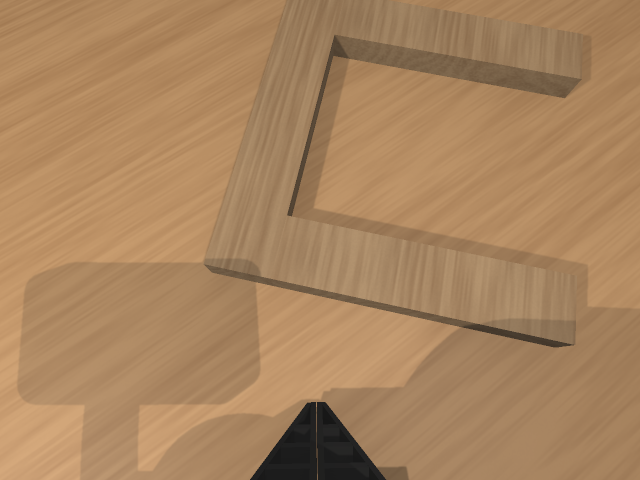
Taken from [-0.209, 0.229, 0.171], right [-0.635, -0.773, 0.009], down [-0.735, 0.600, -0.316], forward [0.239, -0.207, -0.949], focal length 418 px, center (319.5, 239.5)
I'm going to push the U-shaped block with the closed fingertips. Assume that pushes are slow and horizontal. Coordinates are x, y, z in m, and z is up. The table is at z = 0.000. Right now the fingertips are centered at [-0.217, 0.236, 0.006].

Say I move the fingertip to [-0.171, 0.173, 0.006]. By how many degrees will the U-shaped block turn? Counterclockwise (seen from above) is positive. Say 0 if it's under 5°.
0
